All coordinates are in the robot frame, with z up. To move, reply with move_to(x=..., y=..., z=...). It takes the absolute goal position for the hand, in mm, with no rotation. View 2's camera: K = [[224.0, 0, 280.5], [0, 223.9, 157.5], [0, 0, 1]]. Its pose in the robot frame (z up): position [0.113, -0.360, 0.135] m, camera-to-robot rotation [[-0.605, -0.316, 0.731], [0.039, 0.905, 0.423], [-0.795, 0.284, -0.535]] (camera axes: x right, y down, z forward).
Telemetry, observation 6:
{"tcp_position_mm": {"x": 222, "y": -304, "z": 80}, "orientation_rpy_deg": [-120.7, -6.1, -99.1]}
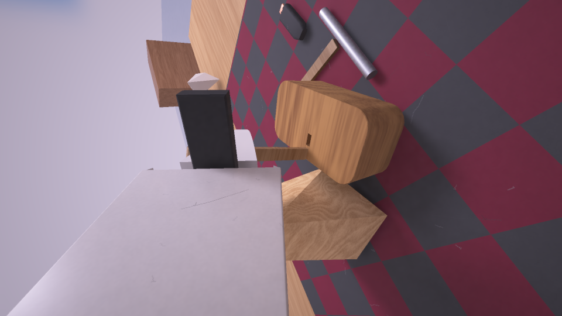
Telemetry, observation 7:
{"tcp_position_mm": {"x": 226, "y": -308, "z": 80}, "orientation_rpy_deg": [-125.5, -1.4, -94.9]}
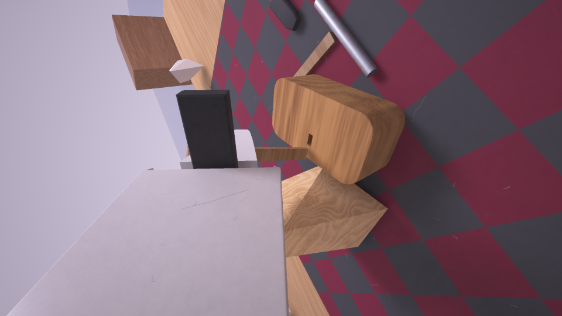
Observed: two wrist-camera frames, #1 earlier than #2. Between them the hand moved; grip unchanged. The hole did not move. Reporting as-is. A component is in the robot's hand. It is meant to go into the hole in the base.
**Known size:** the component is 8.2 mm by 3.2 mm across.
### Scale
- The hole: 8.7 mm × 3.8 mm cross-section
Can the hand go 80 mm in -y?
move_to(x=226, y=-388, z=80)
